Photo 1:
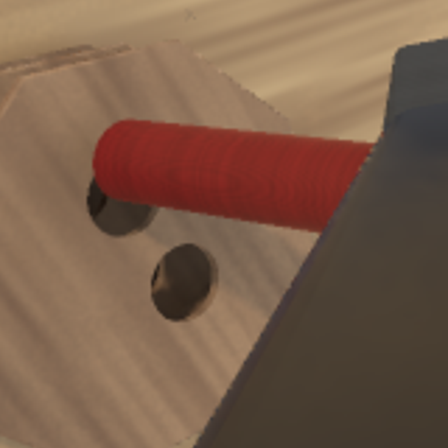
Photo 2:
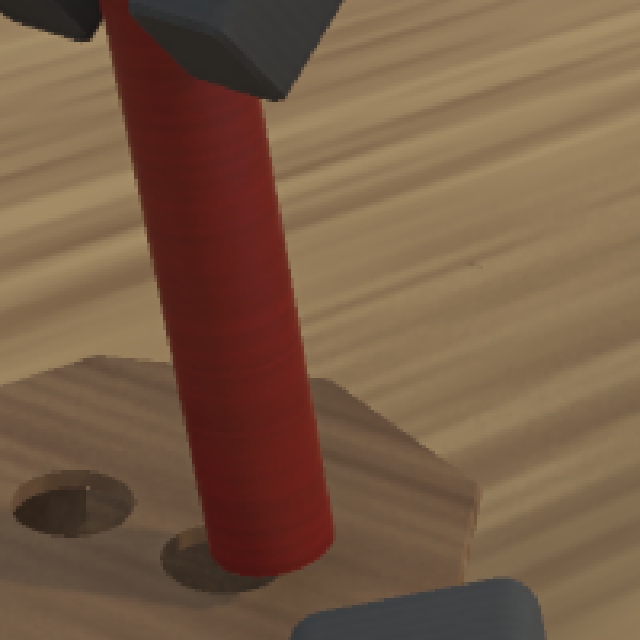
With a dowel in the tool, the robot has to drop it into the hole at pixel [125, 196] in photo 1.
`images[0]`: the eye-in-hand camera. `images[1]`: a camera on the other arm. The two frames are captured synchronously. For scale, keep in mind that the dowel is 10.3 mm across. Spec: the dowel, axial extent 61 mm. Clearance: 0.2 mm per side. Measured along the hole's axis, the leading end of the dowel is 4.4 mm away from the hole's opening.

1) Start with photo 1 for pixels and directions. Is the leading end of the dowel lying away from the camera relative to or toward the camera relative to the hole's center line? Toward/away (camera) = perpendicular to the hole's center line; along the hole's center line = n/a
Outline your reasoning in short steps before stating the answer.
Photo 1: tip at [127, 159], hole at [125, 196]
Photo 2: tip at [272, 540], hole at [224, 557]
Let g be the gap along the axis, d the offset away from photo 1's camera, and s the offset downward in photo 1
s ≈ -4.7 mm
In photo 1 it looks -0.6 mm out along the axis: 0.49 g + 0.87 d + 0.03 s = -0.6
In photo 2 it looks 1.5 mm out along the axis: 0.83 g - 0.11 d + 0.54 s = 1.5
Solving: g = 4.5 mm, d = -3.0 mm
Answer: Toward

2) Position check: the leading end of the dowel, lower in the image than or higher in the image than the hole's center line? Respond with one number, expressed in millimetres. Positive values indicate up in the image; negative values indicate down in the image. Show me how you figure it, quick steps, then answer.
Tip at [127, 159], hole at [125, 196]
Gap along the axis ≈ 4.4 mm
Pushed straight in, it lands at [110, 158]
Its miss has a component of 36.5 px up in the image
Scale that way ≈ 7.81 px/mm
Offset = 36.5 / 7.81 = 4.7 mm
Answer: 4.7

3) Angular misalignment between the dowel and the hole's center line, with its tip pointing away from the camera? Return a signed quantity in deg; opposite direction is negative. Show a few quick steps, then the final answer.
If it were straight, the dowel would be seen about 29° from end-on
It's seen about 38° from end-on
Its back end leans 38 - 29 = 9° away from the camera, so its tip points toward the camera
Answer: -9
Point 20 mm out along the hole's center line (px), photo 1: [210, 208]
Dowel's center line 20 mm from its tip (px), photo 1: [238, 174]
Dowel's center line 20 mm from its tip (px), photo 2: [233, 327]
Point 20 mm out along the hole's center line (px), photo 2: [225, 347]
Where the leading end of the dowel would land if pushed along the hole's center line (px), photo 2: [271, 585]

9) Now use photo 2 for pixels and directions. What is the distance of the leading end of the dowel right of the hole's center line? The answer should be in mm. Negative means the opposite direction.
3.9

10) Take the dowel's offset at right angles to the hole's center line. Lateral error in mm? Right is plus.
3.9 mm

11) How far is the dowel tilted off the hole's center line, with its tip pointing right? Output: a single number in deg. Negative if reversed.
9

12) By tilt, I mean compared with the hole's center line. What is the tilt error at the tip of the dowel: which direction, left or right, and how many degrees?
Right, 9°
